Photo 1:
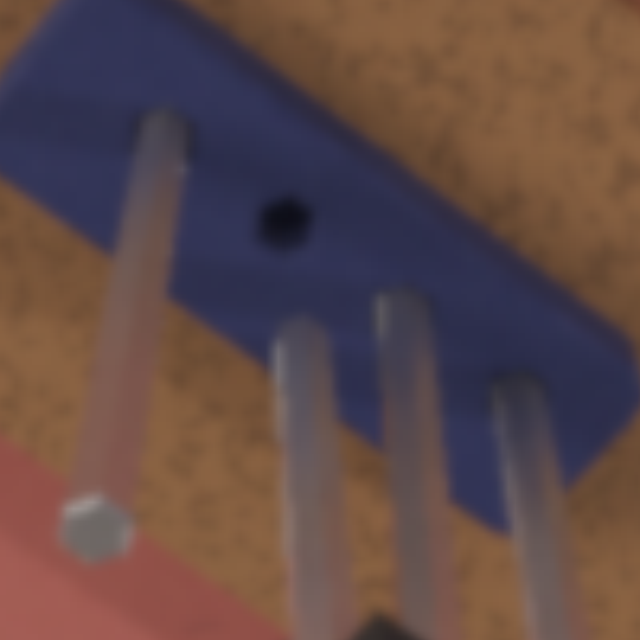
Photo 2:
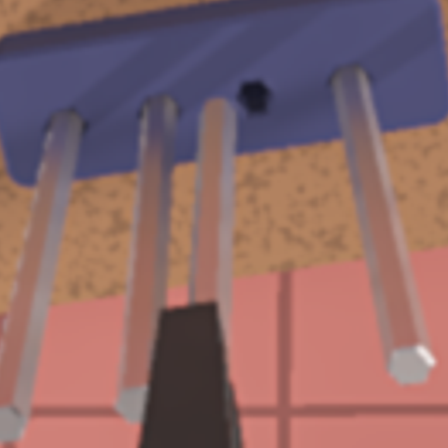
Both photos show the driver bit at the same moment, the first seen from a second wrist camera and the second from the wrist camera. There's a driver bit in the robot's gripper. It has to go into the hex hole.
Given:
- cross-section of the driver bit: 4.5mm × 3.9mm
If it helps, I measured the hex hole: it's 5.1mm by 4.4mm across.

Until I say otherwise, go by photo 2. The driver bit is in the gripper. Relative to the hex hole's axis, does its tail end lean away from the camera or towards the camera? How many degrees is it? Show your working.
If it were straight, the driver bit would be seen about 22° from end-on
It's seen about 24° from end-on
Its tail end leans 24 - 22 = 2° away from the camera, so its tip points towards the camera
Answer: Away, 2 degrees
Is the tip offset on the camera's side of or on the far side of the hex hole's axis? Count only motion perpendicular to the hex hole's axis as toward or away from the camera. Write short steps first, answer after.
Photo 2: tip at (217, 112), hex hole at (254, 98)
Photo 1: tip at (300, 339), hex hole at (285, 227)
Let g be the gap along the axis, d the offset away from photo 2's camera, and s the offset to the right in photo 2
s ≈ -4.8 mm
In photo 2 it looks 1.5 mm out along the axis: 0.37 g + 0.93 d + 0.03 s = 1.5
In photo 1 it looks 8.9 mm out along the axis: 0.34 g - 0.68 d - 0.65 s = 8.9
Solving: g = 11.4 mm, d = -2.8 mm
Answer: Camera's side
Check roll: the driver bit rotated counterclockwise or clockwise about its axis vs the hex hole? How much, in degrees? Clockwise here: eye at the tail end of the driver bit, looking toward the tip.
0 degrees
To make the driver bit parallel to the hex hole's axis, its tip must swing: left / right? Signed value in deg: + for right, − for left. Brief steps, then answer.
Tip at (217, 112)
30 mm back along its center line: (213, 222)
If it were straight, that would be at (219, 215)
The difference has a component of 6.3 px left
At about 9.21 px/mm, that's 6.3 / 9.21 = 0.7 mm
Its tail end leans asin(0.7 / 30) = 1° that way, so its tip points right
Answer: -1
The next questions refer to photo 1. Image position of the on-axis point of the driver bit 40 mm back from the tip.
(319, 565)
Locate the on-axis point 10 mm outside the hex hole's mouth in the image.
(284, 270)
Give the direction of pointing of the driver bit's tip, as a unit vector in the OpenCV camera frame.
[-0.04, -0.37, 0.93]
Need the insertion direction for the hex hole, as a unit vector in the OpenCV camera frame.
[-0.01, -0.38, 0.93]
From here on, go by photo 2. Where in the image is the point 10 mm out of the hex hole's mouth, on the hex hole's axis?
(256, 126)
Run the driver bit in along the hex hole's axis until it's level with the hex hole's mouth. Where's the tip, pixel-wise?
(217, 79)
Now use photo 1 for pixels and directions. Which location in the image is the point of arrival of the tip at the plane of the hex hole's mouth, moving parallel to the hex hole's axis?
(301, 287)
